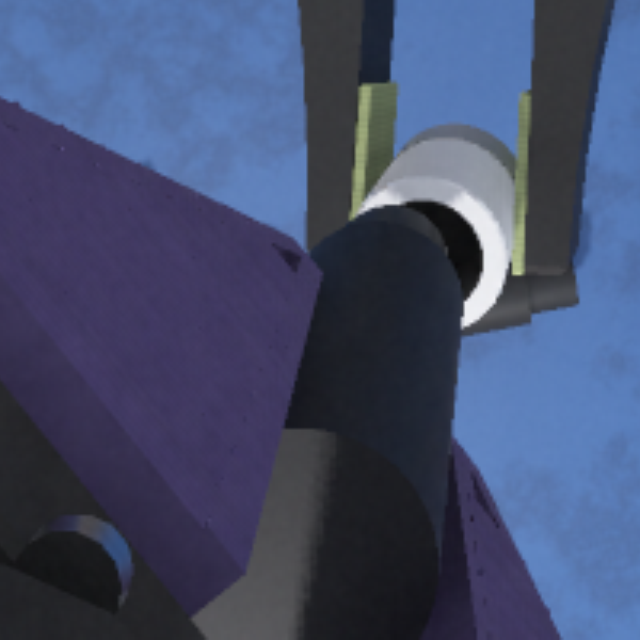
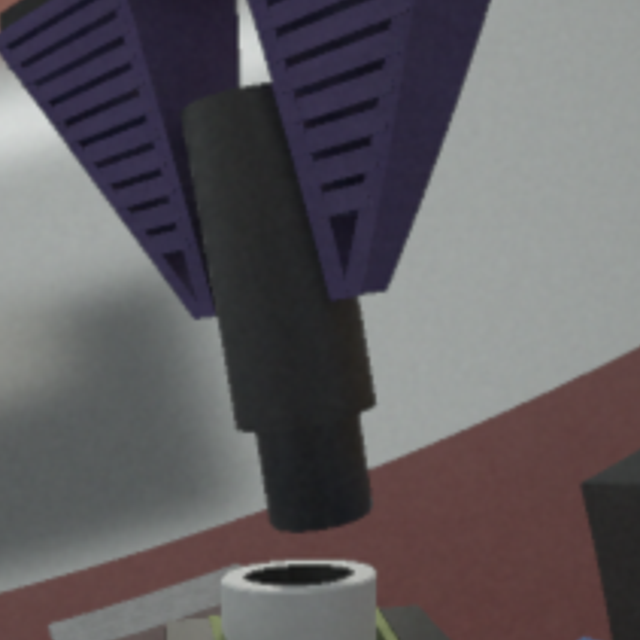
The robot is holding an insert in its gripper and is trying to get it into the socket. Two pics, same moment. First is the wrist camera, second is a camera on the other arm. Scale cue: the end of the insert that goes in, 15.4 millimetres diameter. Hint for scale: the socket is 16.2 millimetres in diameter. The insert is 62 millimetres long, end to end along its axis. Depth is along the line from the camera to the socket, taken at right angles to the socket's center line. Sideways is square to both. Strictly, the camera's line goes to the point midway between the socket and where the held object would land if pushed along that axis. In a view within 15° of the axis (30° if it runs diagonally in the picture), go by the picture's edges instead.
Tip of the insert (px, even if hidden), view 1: (390, 261)
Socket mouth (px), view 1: (425, 257)
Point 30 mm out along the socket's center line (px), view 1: (367, 377)
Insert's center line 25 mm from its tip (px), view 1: (364, 345)
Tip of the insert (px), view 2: (321, 516)
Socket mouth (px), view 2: (299, 574)
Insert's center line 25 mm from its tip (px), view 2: (295, 349)
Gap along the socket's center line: 9.1 mm
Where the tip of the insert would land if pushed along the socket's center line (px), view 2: (322, 577)
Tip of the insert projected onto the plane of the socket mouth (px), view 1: (406, 231)
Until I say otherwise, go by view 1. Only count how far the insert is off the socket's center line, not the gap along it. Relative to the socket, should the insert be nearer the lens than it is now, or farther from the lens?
Farther
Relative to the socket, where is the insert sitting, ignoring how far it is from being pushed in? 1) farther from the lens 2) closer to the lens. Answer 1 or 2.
2
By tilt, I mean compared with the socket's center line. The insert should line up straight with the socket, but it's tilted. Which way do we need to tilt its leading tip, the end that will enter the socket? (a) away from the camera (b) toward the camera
b
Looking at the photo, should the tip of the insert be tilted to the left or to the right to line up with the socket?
To the right.
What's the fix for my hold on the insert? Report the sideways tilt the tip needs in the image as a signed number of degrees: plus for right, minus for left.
5.0°
